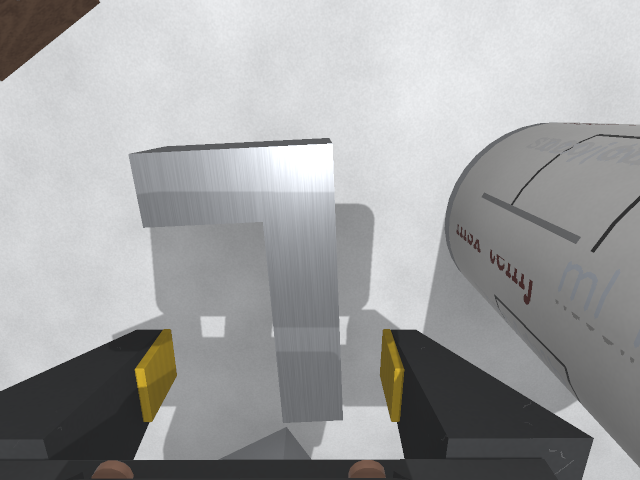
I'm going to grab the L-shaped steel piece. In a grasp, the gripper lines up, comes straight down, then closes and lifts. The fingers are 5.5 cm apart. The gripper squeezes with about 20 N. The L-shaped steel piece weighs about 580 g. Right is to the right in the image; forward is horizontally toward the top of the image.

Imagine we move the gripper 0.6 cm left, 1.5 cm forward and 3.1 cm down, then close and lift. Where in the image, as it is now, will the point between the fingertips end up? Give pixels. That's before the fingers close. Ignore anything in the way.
(266, 260)

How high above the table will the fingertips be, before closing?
1.6 cm

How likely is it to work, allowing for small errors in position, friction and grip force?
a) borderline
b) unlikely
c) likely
c
